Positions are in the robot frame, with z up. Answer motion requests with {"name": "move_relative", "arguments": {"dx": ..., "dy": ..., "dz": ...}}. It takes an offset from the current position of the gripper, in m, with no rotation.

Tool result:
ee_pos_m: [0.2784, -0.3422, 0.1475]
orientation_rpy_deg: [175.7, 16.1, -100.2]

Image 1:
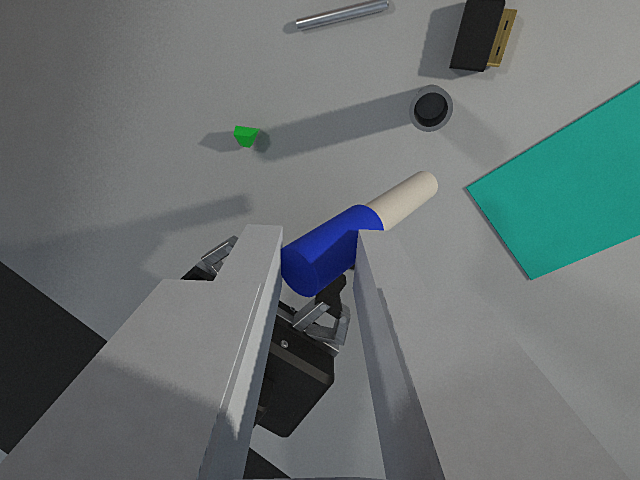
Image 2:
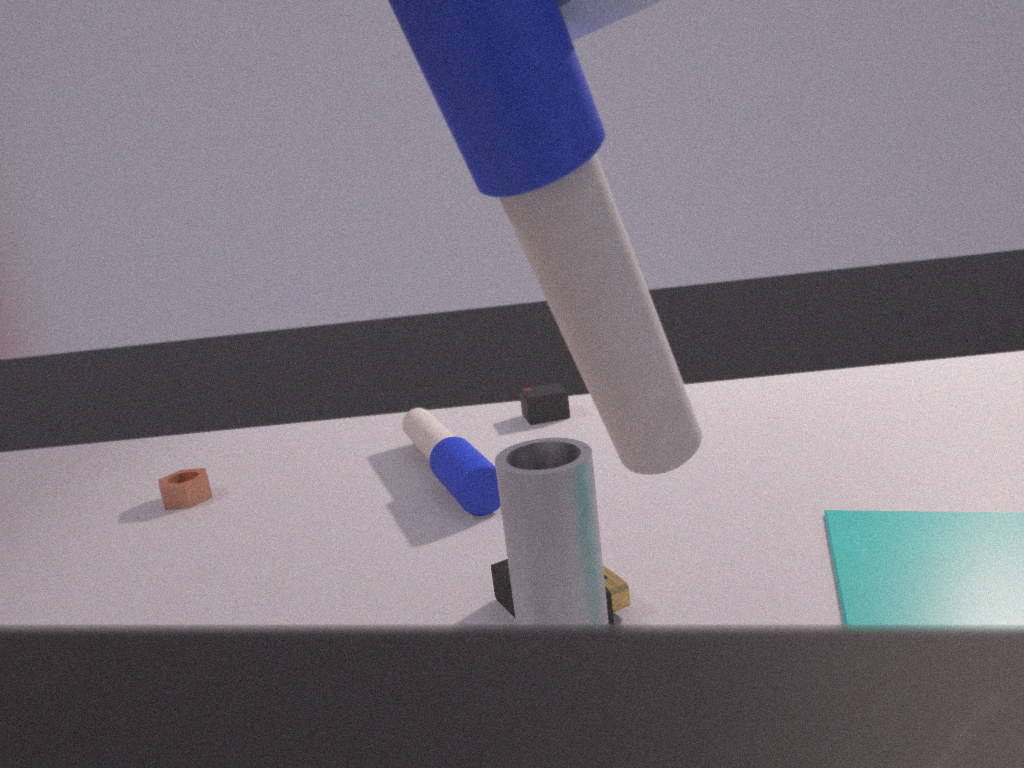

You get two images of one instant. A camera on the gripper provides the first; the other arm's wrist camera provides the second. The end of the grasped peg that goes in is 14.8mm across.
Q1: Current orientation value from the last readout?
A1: [175.7, 16.1, -100.2]
